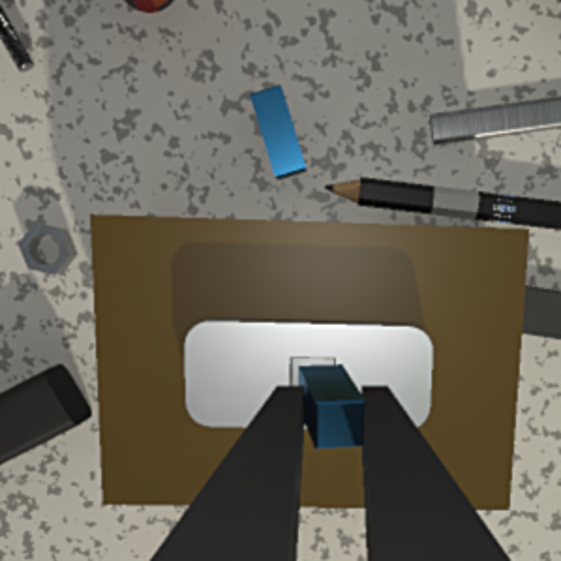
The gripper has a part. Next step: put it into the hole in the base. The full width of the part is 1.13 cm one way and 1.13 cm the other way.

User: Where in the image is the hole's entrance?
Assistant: (312, 380)

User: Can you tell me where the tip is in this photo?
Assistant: (320, 385)

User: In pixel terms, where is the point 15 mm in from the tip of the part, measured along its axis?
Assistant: (329, 404)

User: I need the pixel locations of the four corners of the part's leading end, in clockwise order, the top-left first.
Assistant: (300, 367), (339, 365), (339, 402), (300, 404)

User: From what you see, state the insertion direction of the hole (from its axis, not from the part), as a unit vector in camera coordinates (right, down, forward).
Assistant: [-0.04, -0.21, 0.98]

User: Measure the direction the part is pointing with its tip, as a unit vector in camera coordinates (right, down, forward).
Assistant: [-0.22, -0.34, 0.91]

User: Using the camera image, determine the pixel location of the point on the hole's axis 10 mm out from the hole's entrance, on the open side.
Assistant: (311, 386)

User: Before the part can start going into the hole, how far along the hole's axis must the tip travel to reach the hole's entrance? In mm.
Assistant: Can't tell exactly when looking along the axis: about 5 to 28 mm. A look from the side would help.

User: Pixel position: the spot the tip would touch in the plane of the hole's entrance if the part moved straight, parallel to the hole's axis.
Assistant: (321, 374)

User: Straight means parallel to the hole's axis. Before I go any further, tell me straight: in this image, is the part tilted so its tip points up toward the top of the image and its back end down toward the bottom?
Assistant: Yes

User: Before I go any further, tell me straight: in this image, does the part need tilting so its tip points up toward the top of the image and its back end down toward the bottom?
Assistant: No

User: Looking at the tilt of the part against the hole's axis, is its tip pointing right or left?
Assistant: left

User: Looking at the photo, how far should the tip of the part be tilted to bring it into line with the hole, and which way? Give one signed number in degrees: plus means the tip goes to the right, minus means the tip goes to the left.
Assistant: 10°
